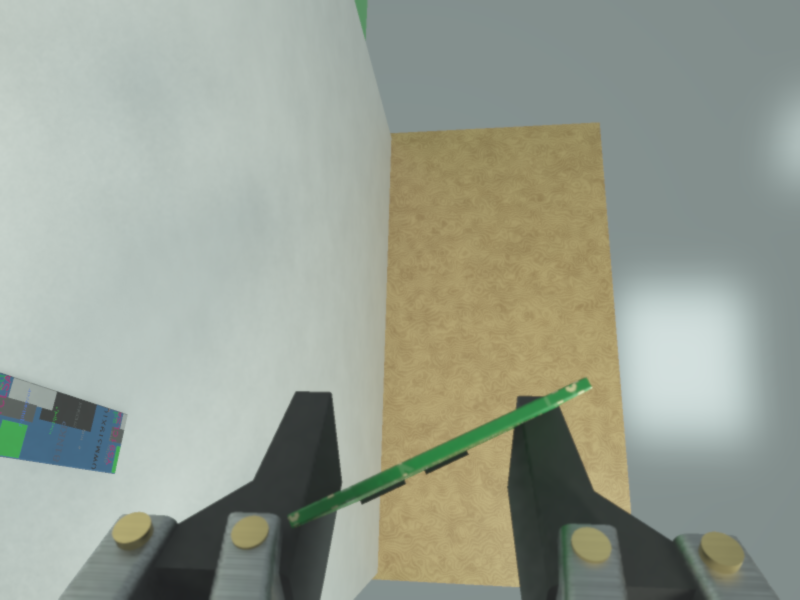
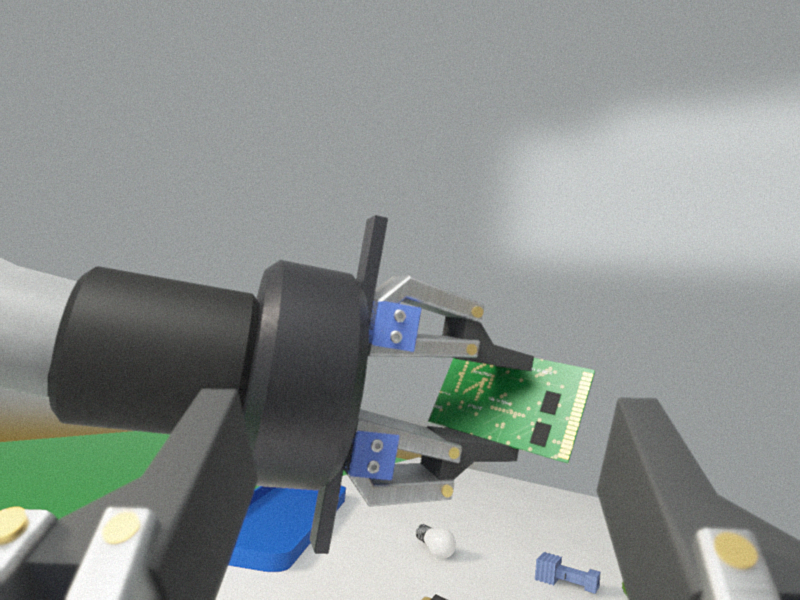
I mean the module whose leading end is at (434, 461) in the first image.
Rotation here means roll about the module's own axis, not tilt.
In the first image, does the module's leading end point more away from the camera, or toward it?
Away
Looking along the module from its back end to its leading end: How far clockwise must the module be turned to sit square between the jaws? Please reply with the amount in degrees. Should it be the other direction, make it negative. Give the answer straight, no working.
25.6
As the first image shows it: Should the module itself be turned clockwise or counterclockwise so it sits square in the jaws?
Clockwise
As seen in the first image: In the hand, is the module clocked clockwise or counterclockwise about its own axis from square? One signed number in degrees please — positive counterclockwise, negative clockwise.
25.6
